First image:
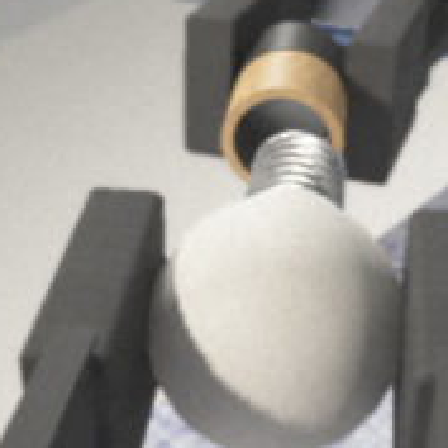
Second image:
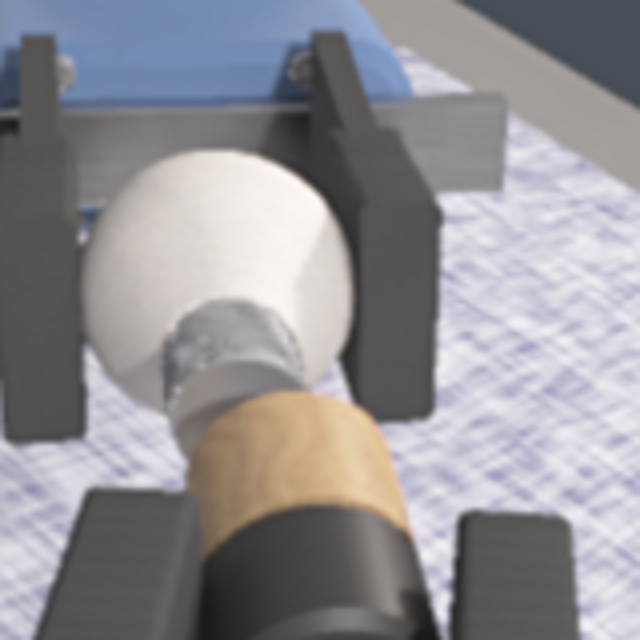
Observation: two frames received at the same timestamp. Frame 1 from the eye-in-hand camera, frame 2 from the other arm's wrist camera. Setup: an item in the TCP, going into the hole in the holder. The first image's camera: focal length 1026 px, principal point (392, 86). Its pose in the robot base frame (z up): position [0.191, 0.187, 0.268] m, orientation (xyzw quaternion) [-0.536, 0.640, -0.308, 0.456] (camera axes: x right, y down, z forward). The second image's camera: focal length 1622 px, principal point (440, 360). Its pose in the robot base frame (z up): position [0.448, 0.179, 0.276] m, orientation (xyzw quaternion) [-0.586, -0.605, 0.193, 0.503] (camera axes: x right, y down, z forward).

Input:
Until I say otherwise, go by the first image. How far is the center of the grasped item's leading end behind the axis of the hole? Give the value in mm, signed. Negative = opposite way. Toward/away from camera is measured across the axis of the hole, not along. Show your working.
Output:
The first image: leading end at (299, 170), hole at (282, 142)
The second image: leading end at (243, 421), hole at (289, 479)
Let g be the gap along the axis, d the offset away from the first image's camera, and s the offset to the right in the first image
s ≈ 3.2 mm
In the first image it looks 3.4 mm out along the axis: 0.46 g + 0.89 d - 0.02 s = 3.4
In the second image it looks 6.1 mm out along the axis: 0.59 g - 0.8 d + 0.04 s = 6.1
Solving: g = 9.1 mm, d = -0.8 mm
Final answer: -0.8
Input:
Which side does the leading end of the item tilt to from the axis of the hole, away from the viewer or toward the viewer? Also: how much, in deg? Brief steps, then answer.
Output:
If it were straight, the item would be seen about 28° from end-on
It's seen about 35° from end-on
Its back end leans 35 - 28 = 7° away from the viewer, so its leading end points toward the viewer
Final answer: 7 degrees toward
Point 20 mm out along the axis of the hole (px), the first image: (268, 208)
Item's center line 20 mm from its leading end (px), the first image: (287, 259)
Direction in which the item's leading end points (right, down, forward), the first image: [0.00, -0.50, 0.87]
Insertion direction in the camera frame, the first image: [-0.01, -0.40, 0.92]
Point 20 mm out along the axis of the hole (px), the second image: (266, 361)
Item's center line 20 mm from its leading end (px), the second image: (225, 333)
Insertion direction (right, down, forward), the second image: [0.19, 0.52, -0.83]
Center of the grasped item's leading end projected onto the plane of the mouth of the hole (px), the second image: (252, 478)
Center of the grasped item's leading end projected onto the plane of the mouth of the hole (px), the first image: (303, 142)
